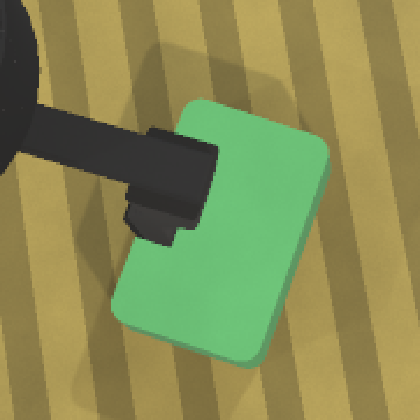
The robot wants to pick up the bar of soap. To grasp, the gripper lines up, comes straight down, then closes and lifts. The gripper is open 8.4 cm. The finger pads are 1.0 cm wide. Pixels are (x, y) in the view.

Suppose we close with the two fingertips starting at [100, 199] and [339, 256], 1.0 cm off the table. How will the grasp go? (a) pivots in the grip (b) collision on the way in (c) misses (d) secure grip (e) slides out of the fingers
d
